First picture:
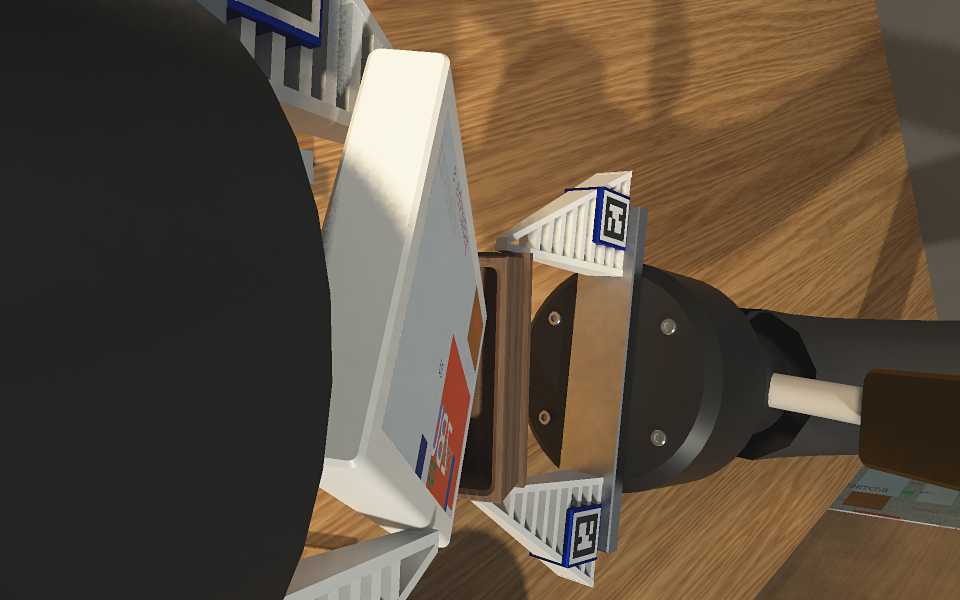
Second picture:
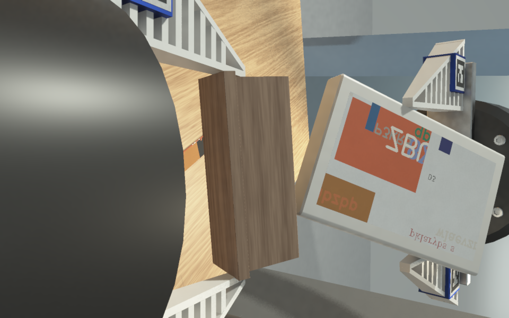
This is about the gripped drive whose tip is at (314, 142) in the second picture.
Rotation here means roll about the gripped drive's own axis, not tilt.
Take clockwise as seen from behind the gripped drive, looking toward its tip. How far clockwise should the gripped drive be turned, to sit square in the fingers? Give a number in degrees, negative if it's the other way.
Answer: -5

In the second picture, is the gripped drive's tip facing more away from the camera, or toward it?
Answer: toward

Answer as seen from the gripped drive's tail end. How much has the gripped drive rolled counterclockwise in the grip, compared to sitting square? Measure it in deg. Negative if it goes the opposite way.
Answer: -5

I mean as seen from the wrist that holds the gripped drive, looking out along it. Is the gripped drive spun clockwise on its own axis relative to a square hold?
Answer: yes

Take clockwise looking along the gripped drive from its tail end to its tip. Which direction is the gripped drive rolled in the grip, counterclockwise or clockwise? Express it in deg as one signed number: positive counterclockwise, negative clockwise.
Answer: -5
